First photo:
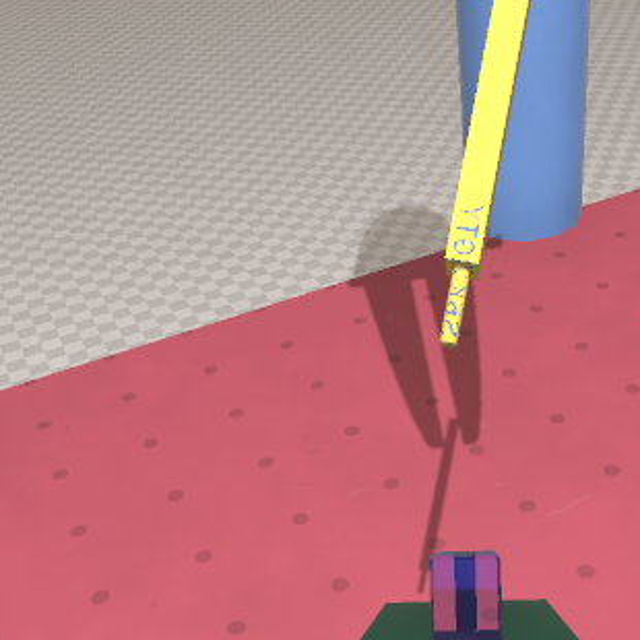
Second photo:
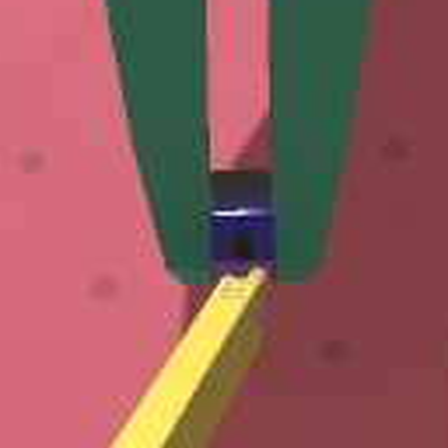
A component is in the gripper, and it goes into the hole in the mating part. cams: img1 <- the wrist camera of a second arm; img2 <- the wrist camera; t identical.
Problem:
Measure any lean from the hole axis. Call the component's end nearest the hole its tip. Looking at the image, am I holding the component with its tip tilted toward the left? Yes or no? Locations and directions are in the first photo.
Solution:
Yes

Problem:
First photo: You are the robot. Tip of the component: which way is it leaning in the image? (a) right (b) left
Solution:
b

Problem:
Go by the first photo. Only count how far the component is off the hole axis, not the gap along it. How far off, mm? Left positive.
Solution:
1.3 mm

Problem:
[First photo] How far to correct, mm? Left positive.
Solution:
-1.3 mm

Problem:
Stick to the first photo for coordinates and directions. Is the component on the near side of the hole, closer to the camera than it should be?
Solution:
Yes

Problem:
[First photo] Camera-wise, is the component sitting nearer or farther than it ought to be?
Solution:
nearer

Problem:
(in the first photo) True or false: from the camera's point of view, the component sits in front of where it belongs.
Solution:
True
